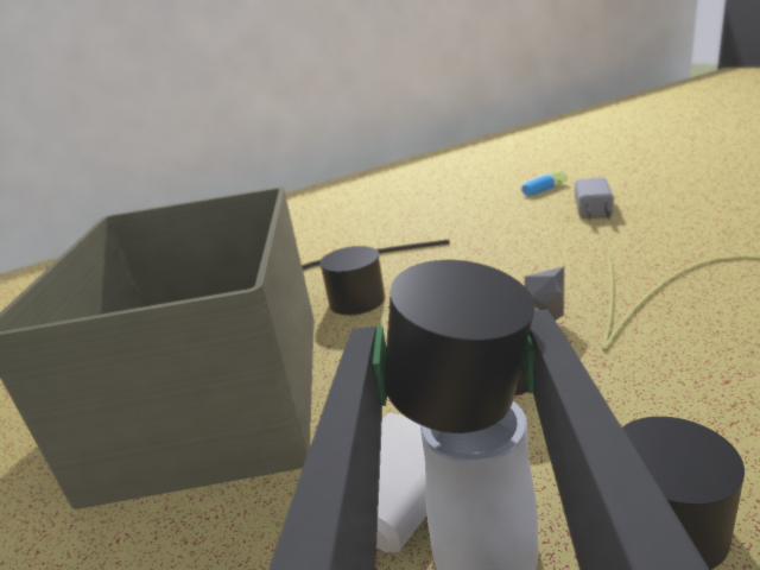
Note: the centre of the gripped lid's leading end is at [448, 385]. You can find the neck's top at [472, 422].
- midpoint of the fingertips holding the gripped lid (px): [450, 338]
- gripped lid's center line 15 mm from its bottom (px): [455, 340]
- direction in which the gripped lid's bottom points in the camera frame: [-0.06, 0.85, 0.53]
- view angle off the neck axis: 49°
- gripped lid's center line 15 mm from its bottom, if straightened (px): [442, 338]
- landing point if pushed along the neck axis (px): [452, 422]
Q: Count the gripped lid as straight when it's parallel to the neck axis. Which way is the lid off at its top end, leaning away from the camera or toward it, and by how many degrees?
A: Toward the camera, 5°
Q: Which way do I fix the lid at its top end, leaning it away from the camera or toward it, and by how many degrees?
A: Away from the camera, 5°
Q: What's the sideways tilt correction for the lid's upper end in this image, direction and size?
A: Left, 12°
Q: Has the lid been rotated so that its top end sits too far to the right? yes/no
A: yes
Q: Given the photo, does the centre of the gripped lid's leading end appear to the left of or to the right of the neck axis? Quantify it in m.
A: 0.0056 m left
